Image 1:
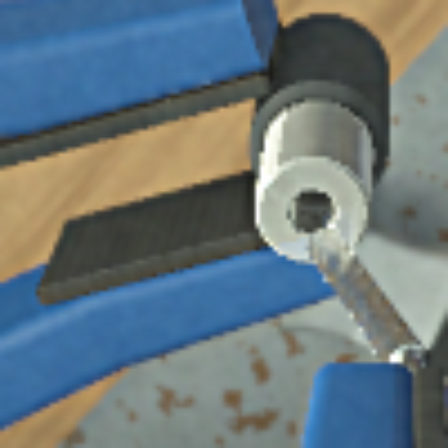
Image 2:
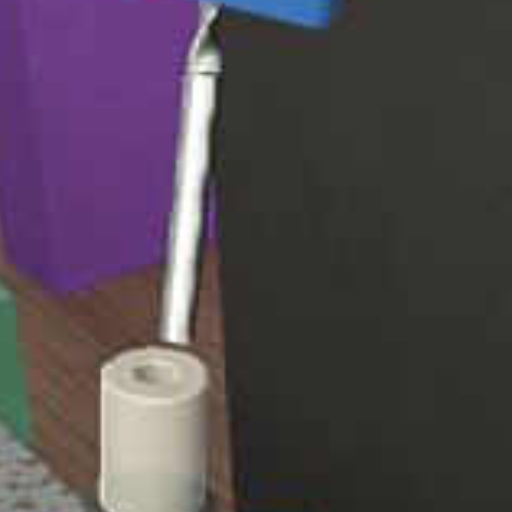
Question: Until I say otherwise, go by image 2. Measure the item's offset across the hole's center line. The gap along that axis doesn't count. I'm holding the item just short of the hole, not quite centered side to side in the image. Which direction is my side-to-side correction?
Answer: Leftward.
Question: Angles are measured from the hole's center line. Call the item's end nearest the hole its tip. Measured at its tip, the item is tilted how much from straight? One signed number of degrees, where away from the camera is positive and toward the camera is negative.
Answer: -18°
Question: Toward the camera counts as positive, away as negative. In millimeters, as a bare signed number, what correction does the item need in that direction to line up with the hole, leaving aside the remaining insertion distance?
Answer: 0.6
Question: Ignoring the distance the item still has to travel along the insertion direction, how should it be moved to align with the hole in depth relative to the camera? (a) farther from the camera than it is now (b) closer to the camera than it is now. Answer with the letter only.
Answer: b
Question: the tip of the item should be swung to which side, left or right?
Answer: right
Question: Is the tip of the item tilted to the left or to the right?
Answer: The tip is tilted to the left.
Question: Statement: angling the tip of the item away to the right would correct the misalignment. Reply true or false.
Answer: true
